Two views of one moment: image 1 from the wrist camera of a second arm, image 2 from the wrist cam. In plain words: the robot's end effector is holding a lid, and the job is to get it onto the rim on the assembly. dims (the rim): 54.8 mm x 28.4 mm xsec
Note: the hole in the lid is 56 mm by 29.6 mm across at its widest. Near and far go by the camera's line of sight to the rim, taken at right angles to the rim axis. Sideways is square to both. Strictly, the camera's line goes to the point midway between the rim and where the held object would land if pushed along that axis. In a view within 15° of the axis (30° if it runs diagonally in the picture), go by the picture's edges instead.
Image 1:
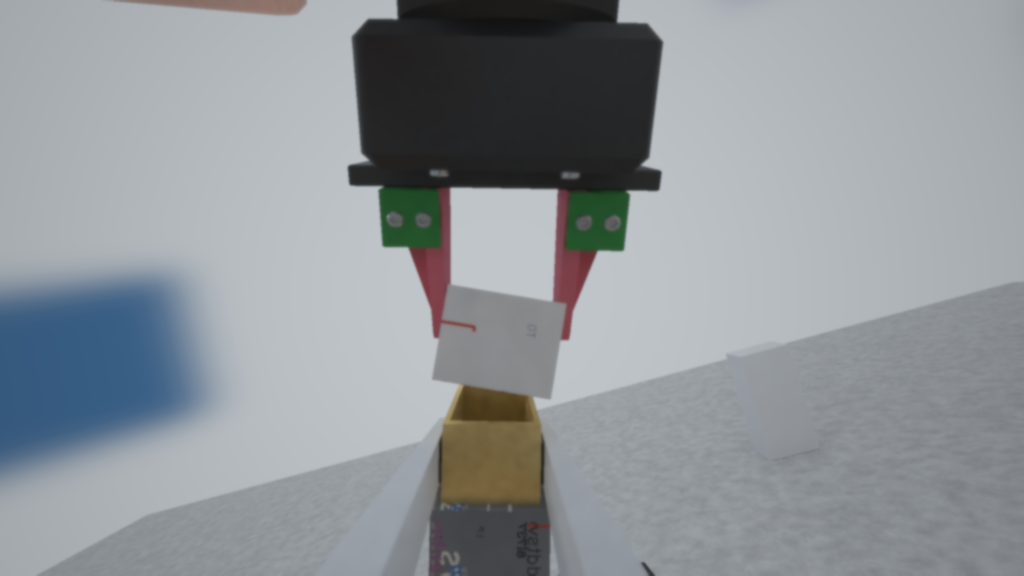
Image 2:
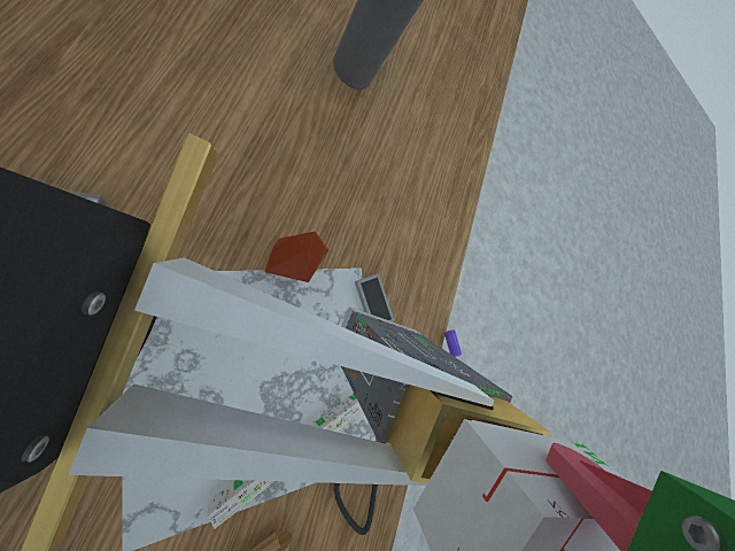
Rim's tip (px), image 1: (493, 400)
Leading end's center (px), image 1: (492, 374)
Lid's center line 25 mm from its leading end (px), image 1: (504, 303)
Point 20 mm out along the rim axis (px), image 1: (494, 343)
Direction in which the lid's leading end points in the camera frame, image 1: [-0.16, 0.99, -0.04]
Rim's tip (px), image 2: (486, 454)
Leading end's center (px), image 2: (506, 472)
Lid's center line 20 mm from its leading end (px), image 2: (559, 539)
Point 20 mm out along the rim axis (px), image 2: (532, 502)
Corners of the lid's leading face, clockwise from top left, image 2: (464, 417), (584, 443), (537, 514), (412, 508)
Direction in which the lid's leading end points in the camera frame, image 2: [-0.28, -0.28, 0.92]
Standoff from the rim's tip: 9.2 mm
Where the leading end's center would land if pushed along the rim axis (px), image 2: (487, 453)
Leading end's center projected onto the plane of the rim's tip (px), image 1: (492, 400)
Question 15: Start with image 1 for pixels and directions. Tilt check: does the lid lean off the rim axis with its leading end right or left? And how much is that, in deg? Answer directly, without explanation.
Left, 8.5°
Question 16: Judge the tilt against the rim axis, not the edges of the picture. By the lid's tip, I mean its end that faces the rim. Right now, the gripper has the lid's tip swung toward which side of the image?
Left
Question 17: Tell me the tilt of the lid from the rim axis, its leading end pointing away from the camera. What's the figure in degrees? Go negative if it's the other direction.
-2.6
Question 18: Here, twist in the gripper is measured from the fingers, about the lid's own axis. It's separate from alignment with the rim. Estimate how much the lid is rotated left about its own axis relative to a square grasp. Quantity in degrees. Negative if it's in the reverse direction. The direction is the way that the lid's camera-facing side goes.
-0.2
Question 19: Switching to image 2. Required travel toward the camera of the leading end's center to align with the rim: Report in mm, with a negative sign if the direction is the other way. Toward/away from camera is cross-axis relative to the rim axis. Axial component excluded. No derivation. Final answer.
-0.2
